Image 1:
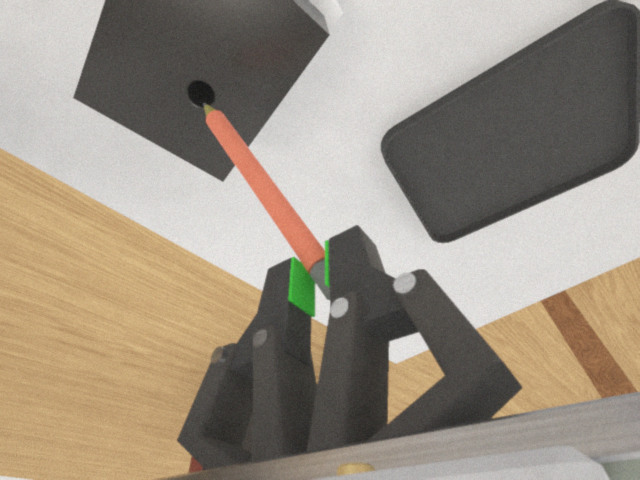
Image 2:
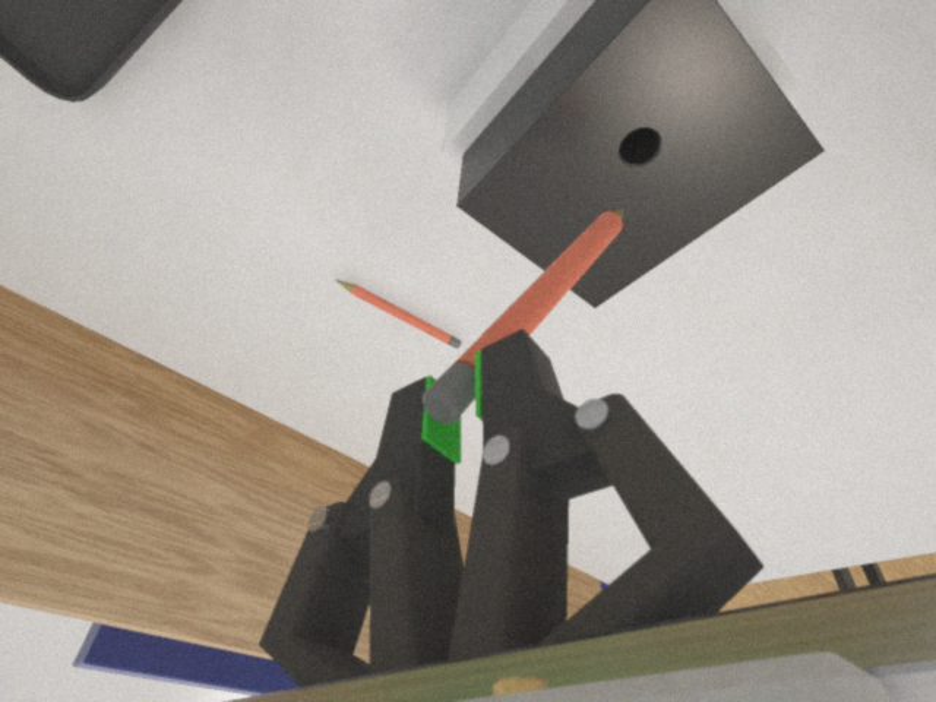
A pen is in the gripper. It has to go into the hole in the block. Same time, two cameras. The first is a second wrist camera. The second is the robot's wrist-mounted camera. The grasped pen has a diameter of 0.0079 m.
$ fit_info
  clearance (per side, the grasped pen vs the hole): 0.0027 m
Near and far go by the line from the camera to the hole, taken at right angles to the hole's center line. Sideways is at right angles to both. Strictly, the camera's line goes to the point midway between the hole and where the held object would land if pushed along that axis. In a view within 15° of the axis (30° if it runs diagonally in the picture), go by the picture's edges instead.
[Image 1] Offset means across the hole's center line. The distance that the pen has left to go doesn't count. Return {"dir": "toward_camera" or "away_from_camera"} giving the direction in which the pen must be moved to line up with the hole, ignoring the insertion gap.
{"dir": "away_from_camera"}
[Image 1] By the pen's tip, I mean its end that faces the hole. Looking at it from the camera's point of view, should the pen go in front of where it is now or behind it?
behind
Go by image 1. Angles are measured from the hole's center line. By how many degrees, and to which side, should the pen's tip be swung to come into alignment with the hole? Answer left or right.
28.3 degrees, right
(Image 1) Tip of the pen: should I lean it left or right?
Right.
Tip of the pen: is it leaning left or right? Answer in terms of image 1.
Left.
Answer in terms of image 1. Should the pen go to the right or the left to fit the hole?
It should go to the left.
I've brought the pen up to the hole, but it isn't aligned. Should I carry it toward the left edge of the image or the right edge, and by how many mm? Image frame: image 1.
The left edge, 3.0 mm
